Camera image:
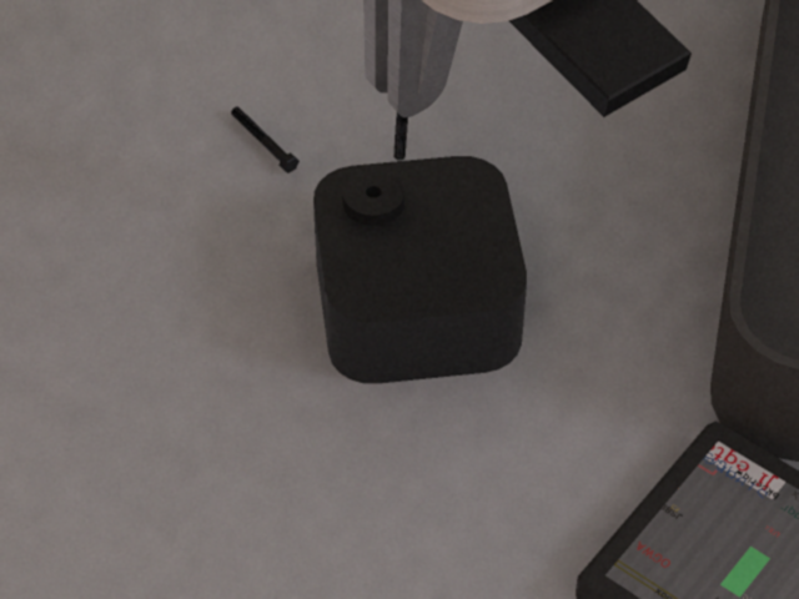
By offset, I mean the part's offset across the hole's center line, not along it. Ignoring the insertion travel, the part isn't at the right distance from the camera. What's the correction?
Bring it closer to the camera.
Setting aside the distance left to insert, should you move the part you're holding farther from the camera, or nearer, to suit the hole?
Nearer
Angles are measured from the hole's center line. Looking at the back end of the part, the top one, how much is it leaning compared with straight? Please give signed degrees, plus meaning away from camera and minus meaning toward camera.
-3.4°
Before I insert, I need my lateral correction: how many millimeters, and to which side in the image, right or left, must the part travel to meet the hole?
6 mm, left
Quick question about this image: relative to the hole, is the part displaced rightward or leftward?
It's displaced rightward.
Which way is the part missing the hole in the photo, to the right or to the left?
It's missing it to the right.
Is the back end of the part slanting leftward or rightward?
It slants rightward.
